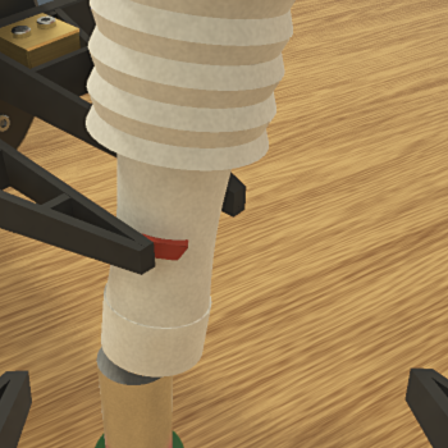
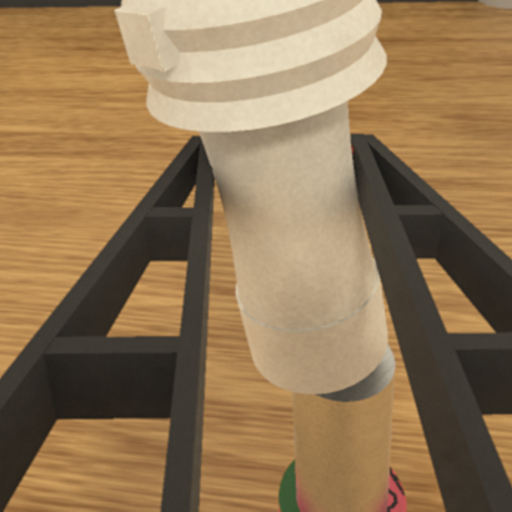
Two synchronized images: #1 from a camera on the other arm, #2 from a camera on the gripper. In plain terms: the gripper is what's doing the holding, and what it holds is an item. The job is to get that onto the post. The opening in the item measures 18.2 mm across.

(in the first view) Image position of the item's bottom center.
(152, 344)

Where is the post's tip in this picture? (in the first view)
(135, 357)

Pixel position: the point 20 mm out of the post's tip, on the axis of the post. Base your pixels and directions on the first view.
(132, 288)

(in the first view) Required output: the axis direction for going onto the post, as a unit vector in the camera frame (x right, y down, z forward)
[-0.02, 0.70, 0.71]

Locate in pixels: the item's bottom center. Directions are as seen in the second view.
(318, 339)

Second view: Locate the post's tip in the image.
(342, 359)

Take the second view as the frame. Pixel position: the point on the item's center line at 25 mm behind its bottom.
(293, 218)

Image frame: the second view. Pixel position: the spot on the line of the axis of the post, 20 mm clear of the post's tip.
(342, 264)

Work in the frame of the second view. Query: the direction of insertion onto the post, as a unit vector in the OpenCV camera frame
[0.06, 0.89, 0.45]

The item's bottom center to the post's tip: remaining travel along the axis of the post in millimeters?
3.0 mm

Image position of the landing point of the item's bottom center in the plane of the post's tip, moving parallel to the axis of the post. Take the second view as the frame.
(318, 353)

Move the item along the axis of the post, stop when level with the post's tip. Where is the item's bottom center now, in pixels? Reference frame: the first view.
(152, 353)

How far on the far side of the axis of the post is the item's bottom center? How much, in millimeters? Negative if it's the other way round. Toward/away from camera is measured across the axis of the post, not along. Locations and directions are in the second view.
1.3

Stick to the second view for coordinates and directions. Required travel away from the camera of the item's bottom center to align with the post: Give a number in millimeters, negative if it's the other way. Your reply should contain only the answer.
-1.3

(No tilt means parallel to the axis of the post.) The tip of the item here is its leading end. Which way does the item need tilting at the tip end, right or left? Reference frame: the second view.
Left

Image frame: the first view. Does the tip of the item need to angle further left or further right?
Further right

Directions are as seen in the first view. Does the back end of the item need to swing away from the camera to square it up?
No

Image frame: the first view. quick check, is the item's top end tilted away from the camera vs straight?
yes
